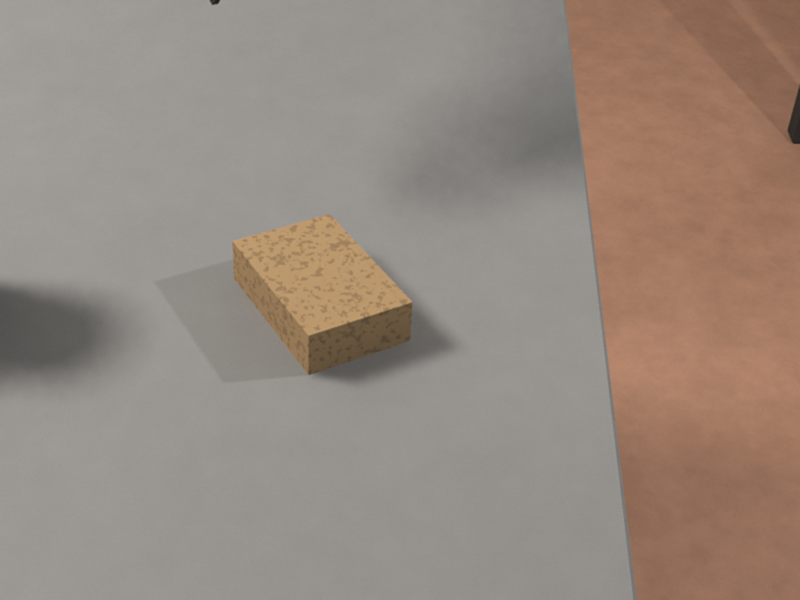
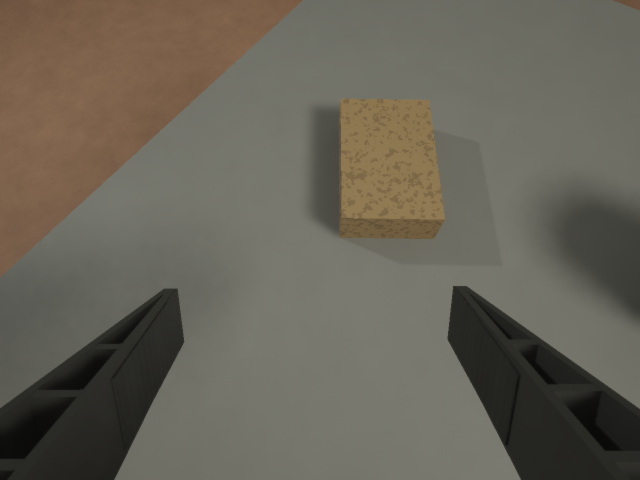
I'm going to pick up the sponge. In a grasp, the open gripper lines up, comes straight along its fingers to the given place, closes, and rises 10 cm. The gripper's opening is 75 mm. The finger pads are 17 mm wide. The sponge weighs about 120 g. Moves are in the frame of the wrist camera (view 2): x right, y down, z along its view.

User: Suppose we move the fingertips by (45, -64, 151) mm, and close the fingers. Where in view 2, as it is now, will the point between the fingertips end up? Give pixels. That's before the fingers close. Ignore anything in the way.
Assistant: (388, 172)

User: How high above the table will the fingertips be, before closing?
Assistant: 21 mm

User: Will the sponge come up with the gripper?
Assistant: Yes.
